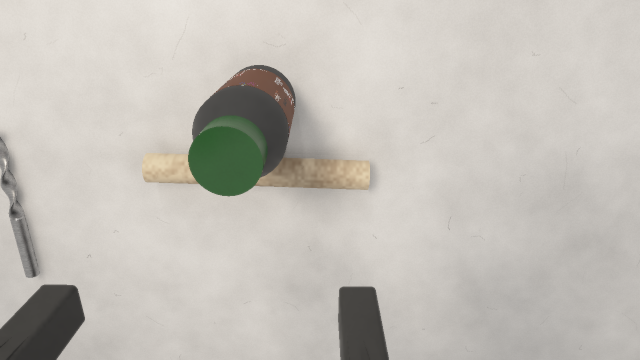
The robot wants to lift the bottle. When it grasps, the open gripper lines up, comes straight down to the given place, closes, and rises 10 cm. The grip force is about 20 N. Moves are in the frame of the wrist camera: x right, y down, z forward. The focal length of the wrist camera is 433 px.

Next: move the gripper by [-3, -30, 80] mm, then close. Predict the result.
It slips out as the fingers close.

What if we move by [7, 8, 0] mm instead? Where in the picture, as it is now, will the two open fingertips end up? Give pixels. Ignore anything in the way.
[112, 333] and [368, 335]

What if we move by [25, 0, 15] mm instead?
[198, 287] and [423, 289]

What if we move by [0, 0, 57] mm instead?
[164, 260] and [332, 261]

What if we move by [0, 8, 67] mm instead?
[172, 276] and [330, 277]

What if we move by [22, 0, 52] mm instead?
[218, 263] and [391, 264]
